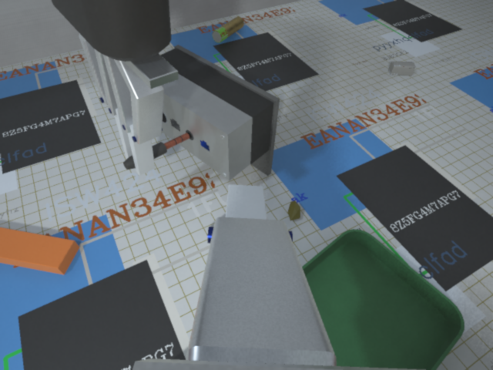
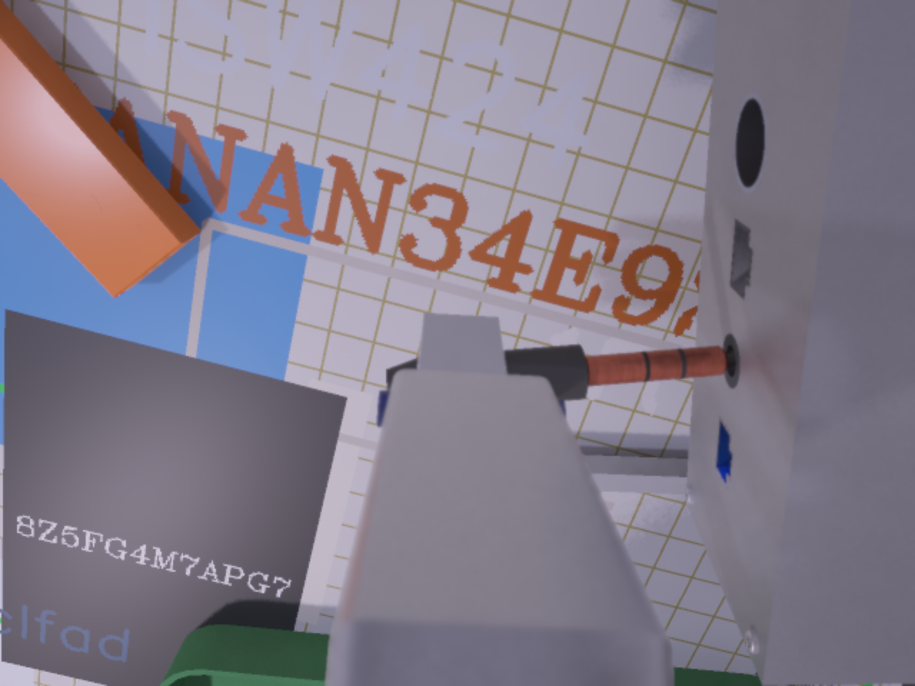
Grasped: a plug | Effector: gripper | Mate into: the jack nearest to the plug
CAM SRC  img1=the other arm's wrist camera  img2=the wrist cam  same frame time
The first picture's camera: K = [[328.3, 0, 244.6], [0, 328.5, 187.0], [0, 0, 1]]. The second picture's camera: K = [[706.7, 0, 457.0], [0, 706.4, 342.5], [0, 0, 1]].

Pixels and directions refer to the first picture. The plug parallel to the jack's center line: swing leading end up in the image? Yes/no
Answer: yes
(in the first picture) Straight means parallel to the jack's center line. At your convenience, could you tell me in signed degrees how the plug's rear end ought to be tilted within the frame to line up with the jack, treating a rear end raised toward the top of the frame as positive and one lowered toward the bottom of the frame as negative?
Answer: -6°
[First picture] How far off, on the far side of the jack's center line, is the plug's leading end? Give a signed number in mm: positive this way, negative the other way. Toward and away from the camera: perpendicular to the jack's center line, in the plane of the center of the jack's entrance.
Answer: 0
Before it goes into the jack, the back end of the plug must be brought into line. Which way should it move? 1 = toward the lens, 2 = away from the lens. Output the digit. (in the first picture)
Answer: 2
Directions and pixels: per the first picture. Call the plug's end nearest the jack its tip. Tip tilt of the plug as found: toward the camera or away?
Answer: As found, the tip is tilted 5° away from the camera.
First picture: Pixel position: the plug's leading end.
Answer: [188, 135]
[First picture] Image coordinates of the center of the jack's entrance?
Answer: [189, 135]
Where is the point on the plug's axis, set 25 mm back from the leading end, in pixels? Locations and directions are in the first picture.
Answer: [167, 145]
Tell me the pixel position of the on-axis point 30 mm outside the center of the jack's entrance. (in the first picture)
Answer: [165, 150]
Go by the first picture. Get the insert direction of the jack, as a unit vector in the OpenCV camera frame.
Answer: [0.67, -0.56, 0.48]
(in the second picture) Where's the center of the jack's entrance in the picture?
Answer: [730, 361]
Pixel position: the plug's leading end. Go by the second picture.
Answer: [723, 360]
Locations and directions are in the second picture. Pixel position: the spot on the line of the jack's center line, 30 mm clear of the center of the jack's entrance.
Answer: [585, 367]
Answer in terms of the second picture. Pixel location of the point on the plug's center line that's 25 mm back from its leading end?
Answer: [605, 369]
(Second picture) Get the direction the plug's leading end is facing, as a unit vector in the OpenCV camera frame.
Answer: [1.00, -0.08, 0.06]
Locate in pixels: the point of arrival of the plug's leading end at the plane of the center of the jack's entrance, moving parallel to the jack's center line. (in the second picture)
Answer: [731, 359]
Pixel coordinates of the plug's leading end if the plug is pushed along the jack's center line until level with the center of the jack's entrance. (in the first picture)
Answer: [189, 134]
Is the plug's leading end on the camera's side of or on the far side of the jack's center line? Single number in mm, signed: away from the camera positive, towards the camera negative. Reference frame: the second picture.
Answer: -1
